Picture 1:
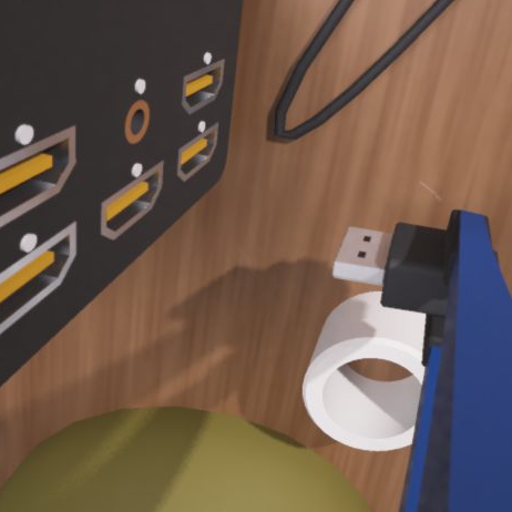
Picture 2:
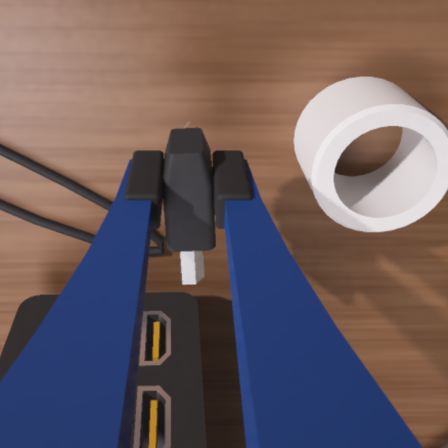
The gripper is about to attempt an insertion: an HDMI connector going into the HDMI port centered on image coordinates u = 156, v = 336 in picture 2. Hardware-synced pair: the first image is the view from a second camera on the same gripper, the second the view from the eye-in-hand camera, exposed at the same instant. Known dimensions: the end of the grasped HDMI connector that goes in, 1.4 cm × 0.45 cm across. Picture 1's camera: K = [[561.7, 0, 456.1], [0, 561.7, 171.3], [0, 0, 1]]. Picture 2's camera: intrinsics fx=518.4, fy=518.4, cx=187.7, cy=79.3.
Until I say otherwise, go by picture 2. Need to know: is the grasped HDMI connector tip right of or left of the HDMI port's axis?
right

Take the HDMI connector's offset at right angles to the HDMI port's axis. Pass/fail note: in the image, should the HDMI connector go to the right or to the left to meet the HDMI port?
To the left

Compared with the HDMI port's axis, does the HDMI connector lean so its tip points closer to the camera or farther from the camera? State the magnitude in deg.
0°

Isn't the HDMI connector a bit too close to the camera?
Yes

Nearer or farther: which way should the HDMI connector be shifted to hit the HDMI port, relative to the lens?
Farther
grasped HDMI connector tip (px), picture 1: x=340, y=253
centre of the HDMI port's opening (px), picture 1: x=198, y=152
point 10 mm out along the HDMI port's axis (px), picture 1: x=251, y=164
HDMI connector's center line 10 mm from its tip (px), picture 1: x=393, y=262
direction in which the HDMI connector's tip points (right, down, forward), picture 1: [-0.98, -0.18, -0.06]
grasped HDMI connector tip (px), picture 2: x=193, y=262
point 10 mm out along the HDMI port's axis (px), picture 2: x=155, y=305
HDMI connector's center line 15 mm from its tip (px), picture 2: x=189, y=202
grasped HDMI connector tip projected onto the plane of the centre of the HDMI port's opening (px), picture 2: x=192, y=369
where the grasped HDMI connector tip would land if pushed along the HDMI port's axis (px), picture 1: x=170, y=217

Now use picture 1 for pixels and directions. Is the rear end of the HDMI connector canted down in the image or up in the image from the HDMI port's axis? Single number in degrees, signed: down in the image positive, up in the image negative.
-3
